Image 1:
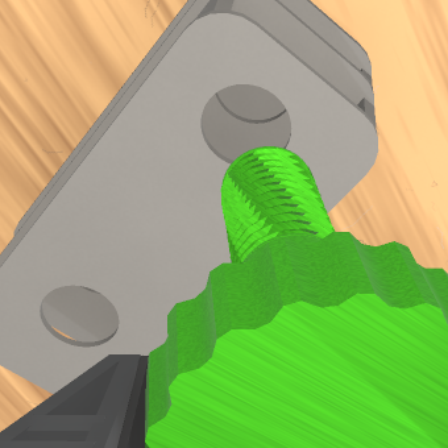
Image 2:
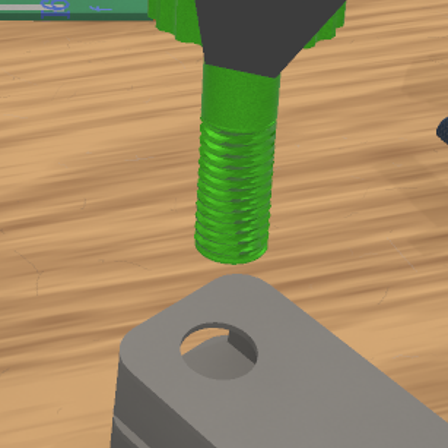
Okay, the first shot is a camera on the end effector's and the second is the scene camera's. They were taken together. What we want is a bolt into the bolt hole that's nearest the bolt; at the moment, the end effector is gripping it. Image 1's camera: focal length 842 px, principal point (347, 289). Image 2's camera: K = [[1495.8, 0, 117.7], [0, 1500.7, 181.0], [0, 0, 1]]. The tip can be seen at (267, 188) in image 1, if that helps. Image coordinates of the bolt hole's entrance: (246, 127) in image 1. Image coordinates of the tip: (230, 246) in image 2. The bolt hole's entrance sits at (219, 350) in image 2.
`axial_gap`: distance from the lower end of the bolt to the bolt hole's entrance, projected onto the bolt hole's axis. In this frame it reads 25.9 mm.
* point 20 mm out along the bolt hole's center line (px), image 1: (236, 176)
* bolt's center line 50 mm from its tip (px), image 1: (314, 365)
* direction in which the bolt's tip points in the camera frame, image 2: [-0.02, 0.87, 0.50]
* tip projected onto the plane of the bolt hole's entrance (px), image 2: (216, 331)
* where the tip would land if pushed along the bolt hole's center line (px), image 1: (276, 122)
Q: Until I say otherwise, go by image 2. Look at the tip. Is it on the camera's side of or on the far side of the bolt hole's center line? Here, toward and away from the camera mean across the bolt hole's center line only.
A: far side
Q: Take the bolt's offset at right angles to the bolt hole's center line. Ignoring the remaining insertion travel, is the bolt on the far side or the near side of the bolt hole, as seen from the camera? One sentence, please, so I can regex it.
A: It is on the far side.
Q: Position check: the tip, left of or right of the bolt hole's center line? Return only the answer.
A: left
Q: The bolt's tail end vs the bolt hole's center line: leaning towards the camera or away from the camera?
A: away
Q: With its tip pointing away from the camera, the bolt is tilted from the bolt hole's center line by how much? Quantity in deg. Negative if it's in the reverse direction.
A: -10.0
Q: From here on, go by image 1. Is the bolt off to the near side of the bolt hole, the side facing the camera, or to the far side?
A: near
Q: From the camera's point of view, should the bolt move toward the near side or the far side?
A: Toward the far side.
